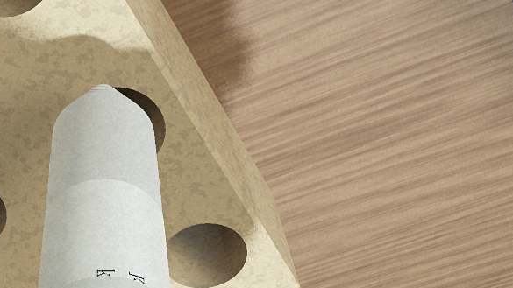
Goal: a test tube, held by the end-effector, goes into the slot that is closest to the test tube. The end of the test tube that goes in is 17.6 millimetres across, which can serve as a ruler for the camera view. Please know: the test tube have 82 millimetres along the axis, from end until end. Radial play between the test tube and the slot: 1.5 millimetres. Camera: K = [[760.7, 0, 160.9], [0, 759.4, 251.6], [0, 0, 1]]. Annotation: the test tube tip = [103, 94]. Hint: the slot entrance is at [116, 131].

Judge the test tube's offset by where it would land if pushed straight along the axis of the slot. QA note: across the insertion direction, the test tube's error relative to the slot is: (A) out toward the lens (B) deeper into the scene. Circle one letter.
A
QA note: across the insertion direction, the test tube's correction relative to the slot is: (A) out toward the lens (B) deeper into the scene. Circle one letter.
B
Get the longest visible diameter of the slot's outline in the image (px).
99 px
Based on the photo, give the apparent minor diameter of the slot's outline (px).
85 px
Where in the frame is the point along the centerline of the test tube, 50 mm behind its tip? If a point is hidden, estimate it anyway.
[104, 270]
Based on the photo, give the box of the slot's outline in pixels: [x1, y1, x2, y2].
[66, 87, 165, 172]
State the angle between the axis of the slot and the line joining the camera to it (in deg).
31°
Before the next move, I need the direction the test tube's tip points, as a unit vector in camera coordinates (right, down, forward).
[-0.06, -0.65, 0.76]
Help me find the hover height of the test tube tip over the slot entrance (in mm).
9 mm
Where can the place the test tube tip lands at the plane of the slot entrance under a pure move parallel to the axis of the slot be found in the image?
[103, 72]
